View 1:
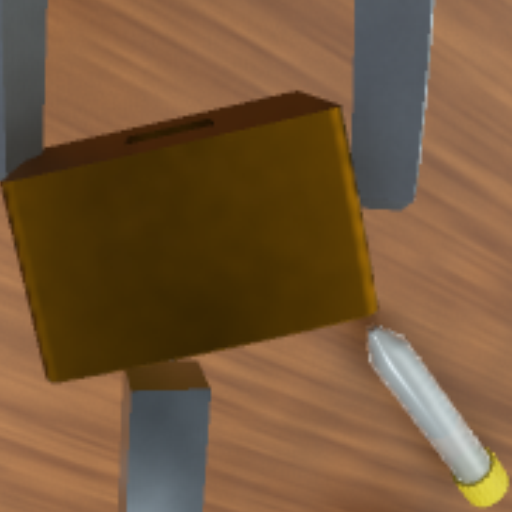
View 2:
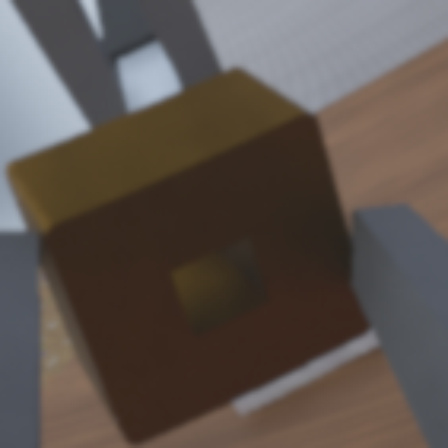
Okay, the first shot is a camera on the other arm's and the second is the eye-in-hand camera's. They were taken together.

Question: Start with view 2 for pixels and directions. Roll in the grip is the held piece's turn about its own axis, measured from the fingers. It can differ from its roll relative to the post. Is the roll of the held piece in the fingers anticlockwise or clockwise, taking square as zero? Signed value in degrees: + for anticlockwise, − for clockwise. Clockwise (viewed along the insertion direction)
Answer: +17
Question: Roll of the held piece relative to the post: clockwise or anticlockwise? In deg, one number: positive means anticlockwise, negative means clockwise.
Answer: -8
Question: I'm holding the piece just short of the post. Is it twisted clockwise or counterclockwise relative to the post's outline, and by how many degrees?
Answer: Clockwise, 8 degrees.
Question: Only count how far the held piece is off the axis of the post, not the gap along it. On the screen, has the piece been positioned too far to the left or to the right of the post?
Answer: It has been positioned too far to the left.
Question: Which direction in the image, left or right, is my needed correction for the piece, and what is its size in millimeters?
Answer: Right, 4.2 mm
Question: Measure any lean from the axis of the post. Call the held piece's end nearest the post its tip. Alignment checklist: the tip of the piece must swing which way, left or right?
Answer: right
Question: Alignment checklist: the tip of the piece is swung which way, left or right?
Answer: left
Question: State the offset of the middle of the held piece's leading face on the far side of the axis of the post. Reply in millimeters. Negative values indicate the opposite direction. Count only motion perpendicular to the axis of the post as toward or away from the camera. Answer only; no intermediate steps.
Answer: +1.0
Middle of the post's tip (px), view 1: (165, 375)
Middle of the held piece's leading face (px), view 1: (206, 309)
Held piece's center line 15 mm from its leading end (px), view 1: (178, 175)
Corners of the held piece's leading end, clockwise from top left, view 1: (74, 302), (328, 247), (383, 314), (44, 386)
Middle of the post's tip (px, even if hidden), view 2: (184, 183)
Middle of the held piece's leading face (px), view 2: (161, 221)
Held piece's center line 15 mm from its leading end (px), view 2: (205, 270)
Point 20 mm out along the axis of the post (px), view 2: (205, 249)
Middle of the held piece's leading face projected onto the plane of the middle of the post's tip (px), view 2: (156, 197)
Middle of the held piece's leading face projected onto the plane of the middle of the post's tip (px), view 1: (203, 373)
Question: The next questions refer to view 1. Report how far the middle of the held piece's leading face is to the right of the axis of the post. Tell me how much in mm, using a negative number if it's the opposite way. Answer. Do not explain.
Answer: +4.2
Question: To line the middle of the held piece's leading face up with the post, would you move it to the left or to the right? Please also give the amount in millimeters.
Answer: Left, 4.2 mm
